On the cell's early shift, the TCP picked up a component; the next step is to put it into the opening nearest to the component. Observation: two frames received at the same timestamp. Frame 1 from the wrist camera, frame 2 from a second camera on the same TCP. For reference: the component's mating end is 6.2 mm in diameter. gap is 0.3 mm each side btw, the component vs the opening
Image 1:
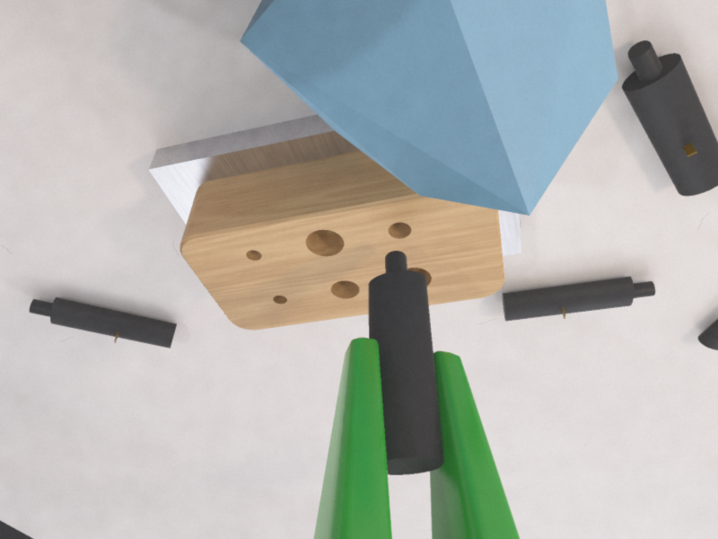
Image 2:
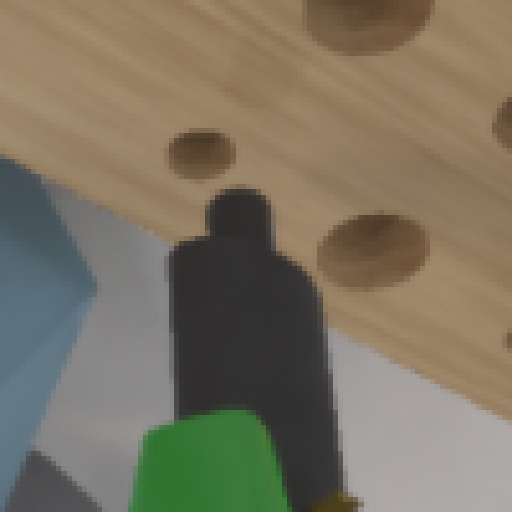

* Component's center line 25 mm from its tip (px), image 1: (399, 330)
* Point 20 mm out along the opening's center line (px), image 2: (213, 316)
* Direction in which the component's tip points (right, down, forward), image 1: [0.00, -0.76, 0.65]
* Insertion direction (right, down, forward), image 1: [0.01, -0.76, 0.65]
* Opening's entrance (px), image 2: (201, 155)
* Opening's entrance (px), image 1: (399, 230)
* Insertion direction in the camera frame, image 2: [-0.02, -0.74, 0.67]
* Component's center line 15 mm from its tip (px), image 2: (250, 335)
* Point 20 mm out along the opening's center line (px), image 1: (402, 284)
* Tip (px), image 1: (395, 257)
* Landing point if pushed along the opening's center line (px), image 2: (233, 149)
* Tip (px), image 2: (238, 210)
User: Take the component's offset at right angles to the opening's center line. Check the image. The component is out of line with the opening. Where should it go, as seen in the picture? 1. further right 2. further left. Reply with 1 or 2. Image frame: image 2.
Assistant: 2
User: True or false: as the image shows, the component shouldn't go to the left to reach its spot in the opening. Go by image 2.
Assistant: False
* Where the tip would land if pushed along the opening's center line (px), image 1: (395, 237)
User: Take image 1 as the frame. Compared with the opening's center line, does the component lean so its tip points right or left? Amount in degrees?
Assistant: 1 degree left
